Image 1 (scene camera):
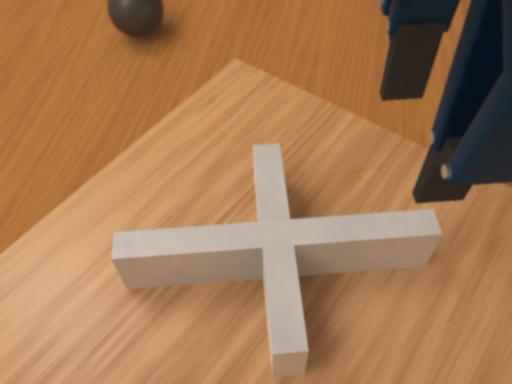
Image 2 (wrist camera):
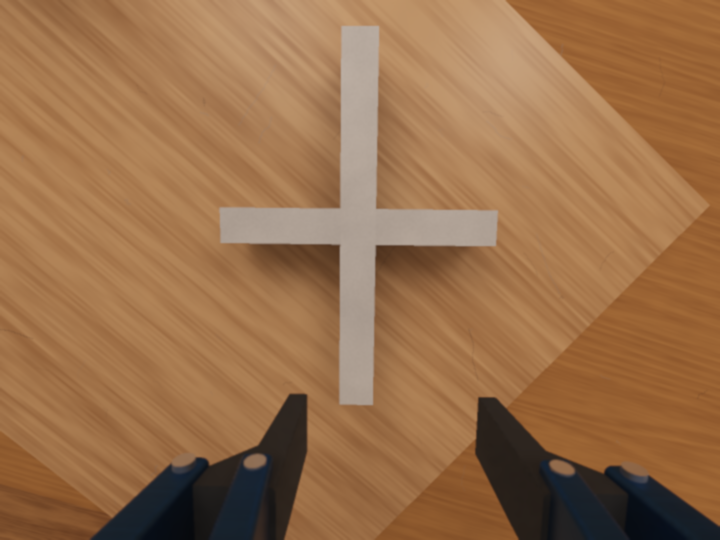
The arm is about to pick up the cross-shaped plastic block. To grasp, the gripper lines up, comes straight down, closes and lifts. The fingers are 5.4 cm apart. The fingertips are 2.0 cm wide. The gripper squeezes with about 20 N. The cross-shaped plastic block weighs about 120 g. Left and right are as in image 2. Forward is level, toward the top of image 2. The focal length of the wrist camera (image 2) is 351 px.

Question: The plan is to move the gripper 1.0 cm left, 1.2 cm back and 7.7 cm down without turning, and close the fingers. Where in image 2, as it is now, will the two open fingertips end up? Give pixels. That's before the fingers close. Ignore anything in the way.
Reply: [311, 365] and [411, 367]

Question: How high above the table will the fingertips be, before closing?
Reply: 0.4 cm

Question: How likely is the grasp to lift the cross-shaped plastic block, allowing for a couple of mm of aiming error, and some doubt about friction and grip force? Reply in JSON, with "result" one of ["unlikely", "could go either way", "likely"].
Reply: {"result": "likely"}

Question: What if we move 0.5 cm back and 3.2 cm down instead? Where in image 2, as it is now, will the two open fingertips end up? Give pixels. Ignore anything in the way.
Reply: [320, 392] and [450, 394]

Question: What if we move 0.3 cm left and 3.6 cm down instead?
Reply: [313, 376] and [440, 378]

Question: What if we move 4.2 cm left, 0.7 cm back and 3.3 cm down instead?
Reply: [219, 393] and [348, 395]

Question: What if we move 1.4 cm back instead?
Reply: [308, 464] and [474, 467]
